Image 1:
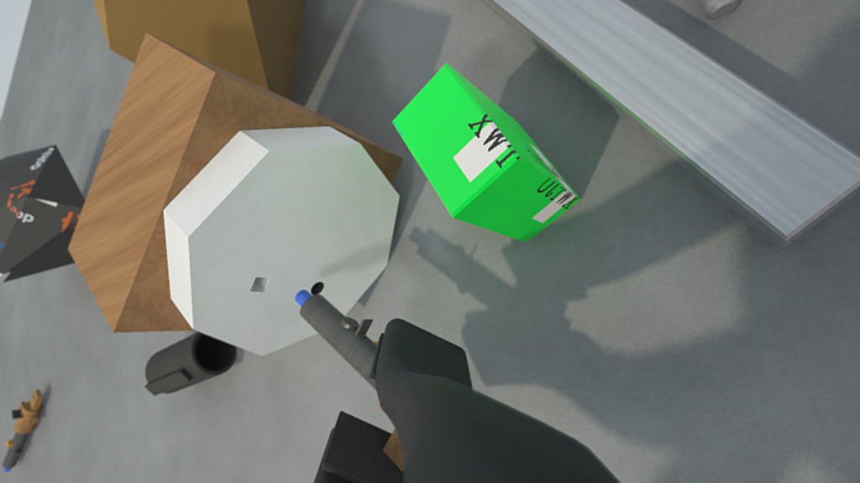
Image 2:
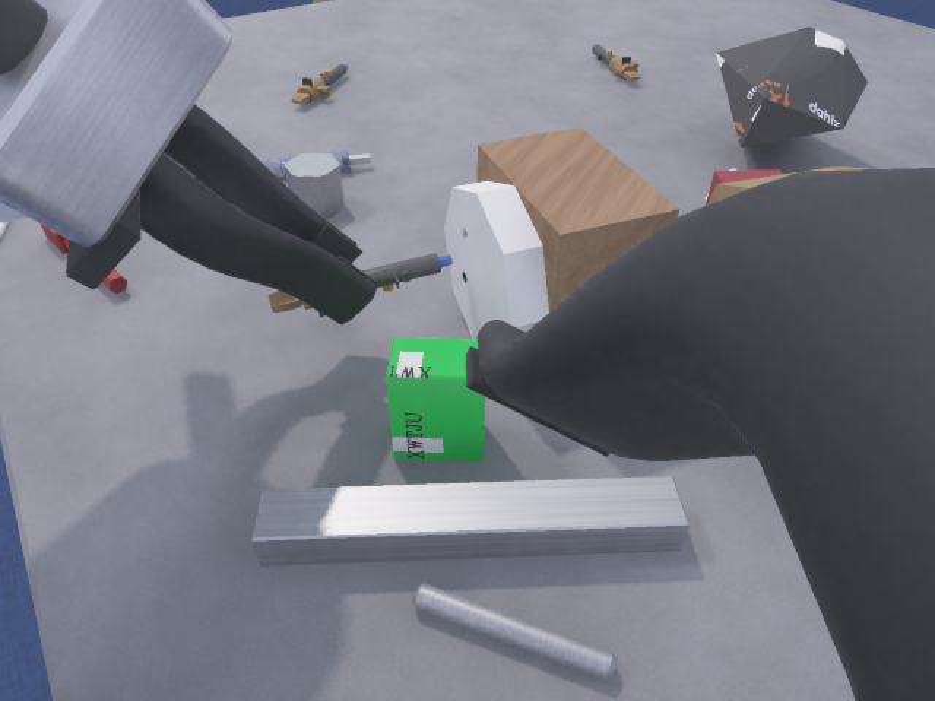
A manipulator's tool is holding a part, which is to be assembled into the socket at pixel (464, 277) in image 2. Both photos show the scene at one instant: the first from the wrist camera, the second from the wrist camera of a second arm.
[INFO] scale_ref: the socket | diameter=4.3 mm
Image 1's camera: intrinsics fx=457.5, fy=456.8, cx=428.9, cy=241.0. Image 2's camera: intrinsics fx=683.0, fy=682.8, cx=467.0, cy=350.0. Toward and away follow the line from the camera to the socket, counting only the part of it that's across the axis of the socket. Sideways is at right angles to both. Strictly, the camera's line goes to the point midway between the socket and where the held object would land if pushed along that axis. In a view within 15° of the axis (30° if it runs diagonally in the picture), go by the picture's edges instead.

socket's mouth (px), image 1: [317, 288]
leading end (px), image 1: [301, 295]
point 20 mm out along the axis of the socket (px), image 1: [362, 329]
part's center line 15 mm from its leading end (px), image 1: [337, 330]
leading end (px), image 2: [450, 259]
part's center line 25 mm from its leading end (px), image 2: [381, 276]
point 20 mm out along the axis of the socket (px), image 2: [411, 289]
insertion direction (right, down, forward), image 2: [0.93, -0.24, 0.28]
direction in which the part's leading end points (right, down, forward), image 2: [0.93, -0.26, 0.24]
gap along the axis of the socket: 5.5 mm
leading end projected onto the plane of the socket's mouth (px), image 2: [465, 256]
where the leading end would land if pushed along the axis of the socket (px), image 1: [289, 284]
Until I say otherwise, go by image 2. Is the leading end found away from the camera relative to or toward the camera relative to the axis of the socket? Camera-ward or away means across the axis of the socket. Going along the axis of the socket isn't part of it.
toward
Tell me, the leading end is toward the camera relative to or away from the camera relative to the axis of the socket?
toward
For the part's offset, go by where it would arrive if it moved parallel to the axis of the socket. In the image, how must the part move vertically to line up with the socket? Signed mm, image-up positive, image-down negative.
-7.3 mm
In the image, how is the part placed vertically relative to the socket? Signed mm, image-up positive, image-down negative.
+7.3 mm
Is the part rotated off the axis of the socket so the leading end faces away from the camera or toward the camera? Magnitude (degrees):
2 degrees toward
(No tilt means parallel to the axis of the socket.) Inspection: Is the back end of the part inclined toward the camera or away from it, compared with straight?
The back end is inclined 2° away from the camera.
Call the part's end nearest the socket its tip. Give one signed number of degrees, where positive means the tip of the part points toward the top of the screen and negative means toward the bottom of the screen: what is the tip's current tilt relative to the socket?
2
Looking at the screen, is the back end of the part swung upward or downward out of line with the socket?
downward
